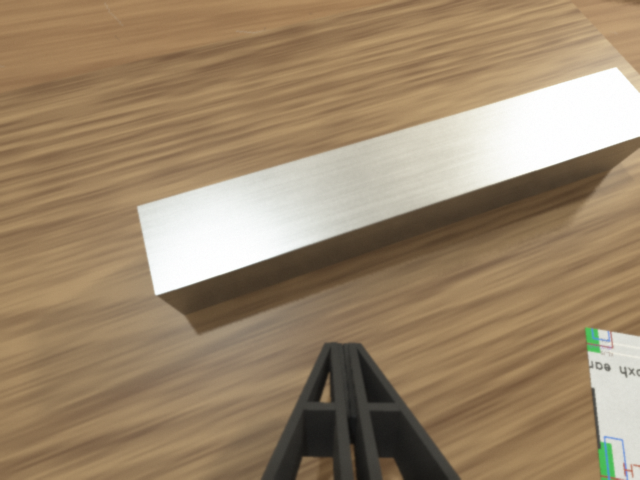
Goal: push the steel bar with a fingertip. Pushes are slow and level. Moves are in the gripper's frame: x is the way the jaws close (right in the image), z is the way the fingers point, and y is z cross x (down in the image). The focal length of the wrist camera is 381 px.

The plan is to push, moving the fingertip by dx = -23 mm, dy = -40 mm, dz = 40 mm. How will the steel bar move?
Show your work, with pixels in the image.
The push goes from (342, 355) to (275, 184).
In the image, it goes mostly up.
The center of mass is at (412, 184).
The push's line passes left of the center of mass.
Pushing up, left of the center of mass, turns it clockwise.
Answer: It slides, and turns clockwise by about 20° (seen from above).
